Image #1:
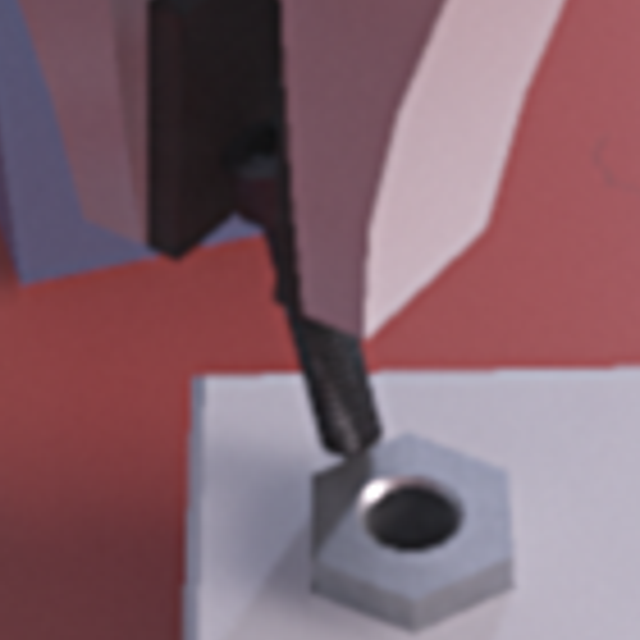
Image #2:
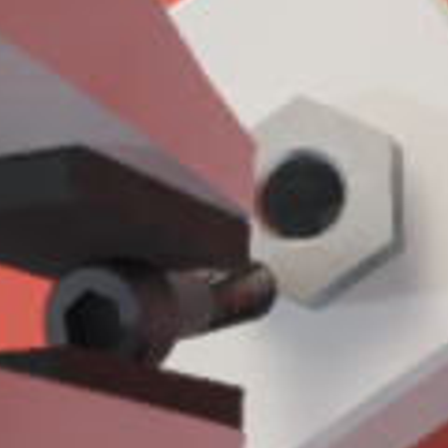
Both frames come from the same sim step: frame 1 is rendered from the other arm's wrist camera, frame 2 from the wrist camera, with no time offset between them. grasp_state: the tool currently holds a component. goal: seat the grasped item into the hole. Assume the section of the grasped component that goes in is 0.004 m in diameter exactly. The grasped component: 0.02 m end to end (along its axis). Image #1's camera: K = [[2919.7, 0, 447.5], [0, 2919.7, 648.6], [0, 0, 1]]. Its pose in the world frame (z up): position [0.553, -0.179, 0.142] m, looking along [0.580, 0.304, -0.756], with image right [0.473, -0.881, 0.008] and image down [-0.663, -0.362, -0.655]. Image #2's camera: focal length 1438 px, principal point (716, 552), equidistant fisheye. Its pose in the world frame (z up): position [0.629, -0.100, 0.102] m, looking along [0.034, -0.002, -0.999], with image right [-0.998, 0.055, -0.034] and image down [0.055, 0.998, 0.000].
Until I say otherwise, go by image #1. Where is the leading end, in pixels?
(352, 439)

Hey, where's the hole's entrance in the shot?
(411, 513)

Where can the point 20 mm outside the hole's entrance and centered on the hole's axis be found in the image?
(410, 253)

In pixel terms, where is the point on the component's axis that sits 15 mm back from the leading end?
(296, 225)

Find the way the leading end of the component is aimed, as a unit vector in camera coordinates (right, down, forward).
[0.19, 0.75, 0.63]

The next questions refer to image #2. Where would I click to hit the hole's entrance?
(299, 196)

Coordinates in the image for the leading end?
(249, 289)

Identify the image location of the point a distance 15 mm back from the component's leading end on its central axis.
(141, 313)

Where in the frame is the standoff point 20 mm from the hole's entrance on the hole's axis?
(173, 101)

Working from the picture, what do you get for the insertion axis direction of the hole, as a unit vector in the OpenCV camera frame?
[0.03, 0.00, 1.00]

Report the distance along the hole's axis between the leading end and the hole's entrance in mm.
0.6 mm

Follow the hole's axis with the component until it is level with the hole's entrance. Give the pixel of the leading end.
(252, 291)

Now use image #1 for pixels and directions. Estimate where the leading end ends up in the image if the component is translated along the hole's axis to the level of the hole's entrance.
(352, 447)

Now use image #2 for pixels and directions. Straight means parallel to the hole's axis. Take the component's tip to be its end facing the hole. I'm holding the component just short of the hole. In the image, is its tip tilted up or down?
Up

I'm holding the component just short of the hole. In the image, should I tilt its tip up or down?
Down

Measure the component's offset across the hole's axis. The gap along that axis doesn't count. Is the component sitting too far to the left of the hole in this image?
Yes

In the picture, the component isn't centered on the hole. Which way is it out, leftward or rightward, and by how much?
Leftward, 2.8 mm

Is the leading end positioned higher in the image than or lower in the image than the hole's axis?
Lower

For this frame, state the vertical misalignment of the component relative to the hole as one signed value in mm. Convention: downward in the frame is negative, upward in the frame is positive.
-5.8 mm

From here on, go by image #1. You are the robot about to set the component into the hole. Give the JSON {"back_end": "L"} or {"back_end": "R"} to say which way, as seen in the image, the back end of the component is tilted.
{"back_end": "L"}

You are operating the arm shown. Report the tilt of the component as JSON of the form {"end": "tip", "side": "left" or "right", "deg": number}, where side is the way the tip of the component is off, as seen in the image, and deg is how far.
{"end": "tip", "side": "right", "deg": 11}
